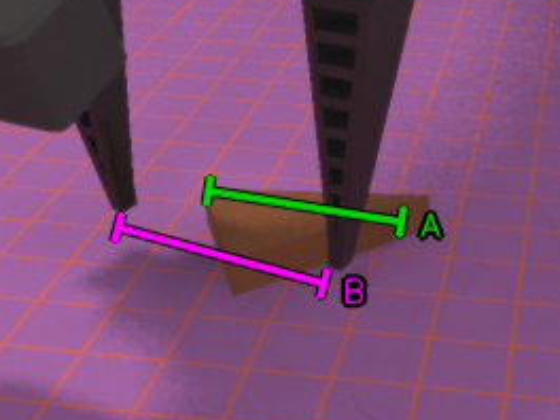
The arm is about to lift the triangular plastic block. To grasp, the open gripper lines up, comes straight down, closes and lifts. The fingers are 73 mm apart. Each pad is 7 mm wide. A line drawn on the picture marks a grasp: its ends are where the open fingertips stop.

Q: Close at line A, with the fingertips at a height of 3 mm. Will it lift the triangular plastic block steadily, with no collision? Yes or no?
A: No
